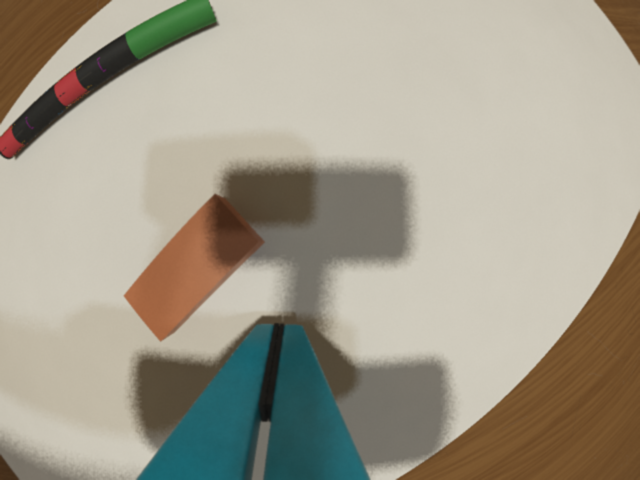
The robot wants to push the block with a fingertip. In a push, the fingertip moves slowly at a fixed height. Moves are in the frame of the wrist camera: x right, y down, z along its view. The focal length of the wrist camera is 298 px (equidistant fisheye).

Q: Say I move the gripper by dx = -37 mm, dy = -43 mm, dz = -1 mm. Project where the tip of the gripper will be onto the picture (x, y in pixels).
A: (177, 208)

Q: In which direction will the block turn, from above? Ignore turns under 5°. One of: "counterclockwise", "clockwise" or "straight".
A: counterclockwise
